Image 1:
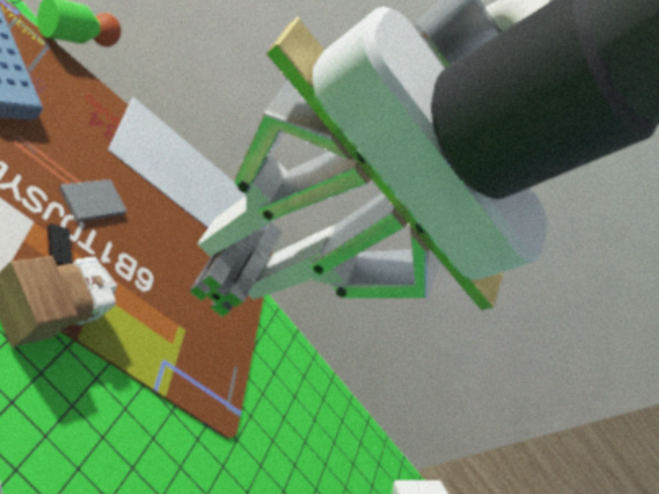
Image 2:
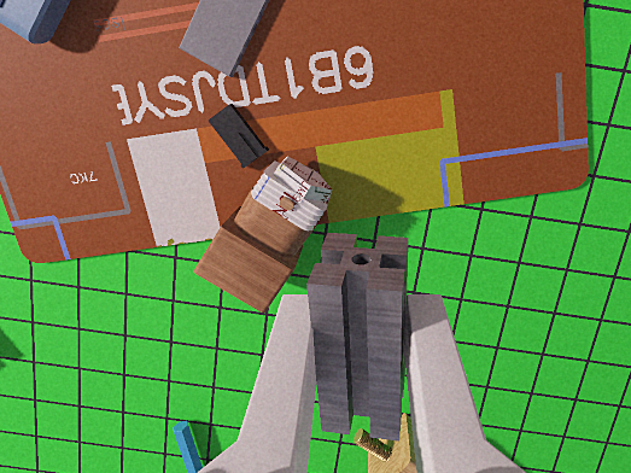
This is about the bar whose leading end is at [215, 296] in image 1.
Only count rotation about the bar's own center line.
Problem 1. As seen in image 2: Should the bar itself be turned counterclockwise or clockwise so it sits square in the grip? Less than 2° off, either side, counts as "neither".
Counterclockwise
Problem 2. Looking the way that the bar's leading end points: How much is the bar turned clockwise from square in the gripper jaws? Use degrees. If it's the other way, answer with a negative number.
9
